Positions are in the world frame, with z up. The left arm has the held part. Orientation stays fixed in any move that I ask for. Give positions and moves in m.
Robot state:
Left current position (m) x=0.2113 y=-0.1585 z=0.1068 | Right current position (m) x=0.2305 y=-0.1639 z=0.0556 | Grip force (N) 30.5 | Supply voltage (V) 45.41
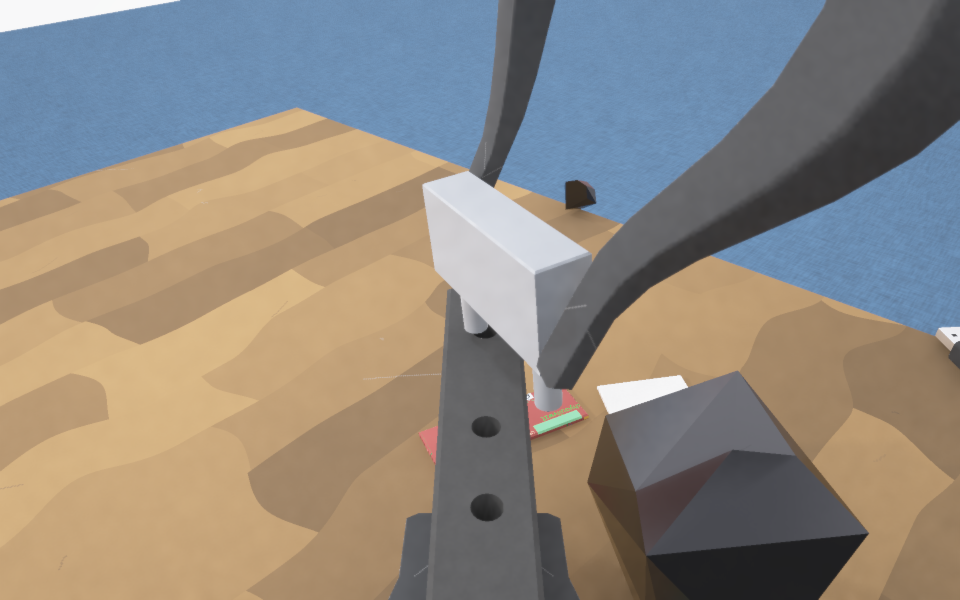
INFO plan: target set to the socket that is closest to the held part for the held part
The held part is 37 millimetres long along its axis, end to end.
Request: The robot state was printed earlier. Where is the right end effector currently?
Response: x=0.2305 y=-0.1639 z=0.0556

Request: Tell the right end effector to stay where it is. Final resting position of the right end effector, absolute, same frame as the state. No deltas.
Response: x=0.2305 y=-0.1639 z=0.0556
